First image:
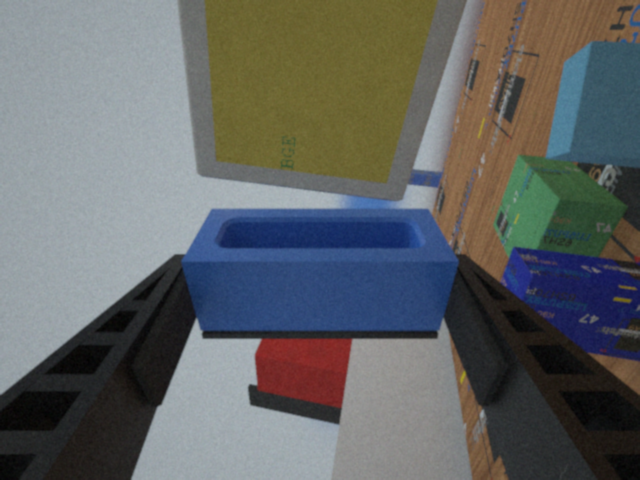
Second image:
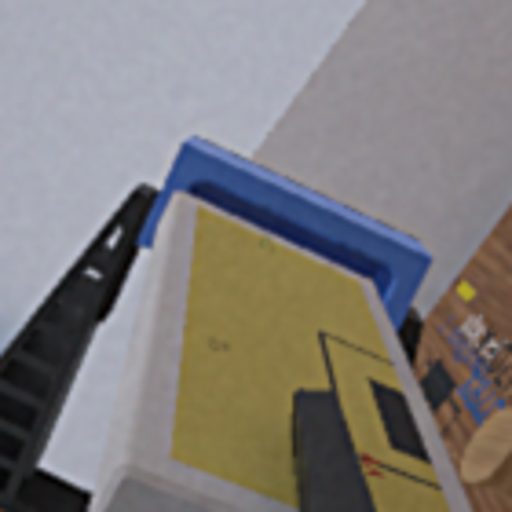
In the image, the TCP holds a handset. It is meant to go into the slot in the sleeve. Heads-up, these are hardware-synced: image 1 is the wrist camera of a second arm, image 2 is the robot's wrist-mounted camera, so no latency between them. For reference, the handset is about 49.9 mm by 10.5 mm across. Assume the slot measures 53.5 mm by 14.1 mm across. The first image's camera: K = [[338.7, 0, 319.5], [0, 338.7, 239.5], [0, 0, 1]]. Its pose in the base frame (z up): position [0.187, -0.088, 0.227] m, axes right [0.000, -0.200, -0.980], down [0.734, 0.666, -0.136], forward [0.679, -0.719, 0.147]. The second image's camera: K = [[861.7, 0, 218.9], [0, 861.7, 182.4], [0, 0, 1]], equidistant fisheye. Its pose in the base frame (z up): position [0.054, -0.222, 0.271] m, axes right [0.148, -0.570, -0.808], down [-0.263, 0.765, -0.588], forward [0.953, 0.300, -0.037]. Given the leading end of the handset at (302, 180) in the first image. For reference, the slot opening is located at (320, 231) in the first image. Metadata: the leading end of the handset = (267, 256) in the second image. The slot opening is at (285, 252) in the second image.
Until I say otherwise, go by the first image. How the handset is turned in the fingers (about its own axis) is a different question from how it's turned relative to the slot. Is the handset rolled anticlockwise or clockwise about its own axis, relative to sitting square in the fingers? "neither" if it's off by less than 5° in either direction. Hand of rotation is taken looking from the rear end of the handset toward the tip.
clockwise
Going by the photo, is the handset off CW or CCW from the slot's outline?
It's off 1.9° CW.
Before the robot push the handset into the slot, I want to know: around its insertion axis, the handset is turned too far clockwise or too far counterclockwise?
Too far clockwise
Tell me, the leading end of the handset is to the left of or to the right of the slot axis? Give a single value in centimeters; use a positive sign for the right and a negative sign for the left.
-0.4
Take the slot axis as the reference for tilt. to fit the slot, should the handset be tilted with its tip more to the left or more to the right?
right
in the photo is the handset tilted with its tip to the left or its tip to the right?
left
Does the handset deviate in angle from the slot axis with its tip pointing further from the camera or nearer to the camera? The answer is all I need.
further
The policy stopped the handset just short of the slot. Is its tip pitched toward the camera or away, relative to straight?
Its tip is pitched away from the camera.
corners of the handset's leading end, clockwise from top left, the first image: (210, 160), (394, 184), (398, 201), (200, 176)
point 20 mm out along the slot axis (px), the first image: (320, 161)
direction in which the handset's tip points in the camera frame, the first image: [-0.12, 0.78, 0.62]
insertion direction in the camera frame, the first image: [0.00, 0.84, 0.54]
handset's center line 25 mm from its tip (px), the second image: (273, 298)
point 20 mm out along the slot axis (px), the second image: (285, 269)
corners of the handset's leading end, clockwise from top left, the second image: (178, 193), (369, 283), (351, 315), (161, 227)
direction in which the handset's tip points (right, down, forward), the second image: [0.01, -0.25, 0.97]
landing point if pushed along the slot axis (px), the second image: (268, 243)
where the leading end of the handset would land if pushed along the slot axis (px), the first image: (303, 231)
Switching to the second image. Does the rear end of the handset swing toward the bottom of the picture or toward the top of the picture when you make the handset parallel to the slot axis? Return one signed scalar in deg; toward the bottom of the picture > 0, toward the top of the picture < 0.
-8.1
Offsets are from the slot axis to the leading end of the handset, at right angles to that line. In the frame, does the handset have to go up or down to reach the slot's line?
It has to go down in the frame.
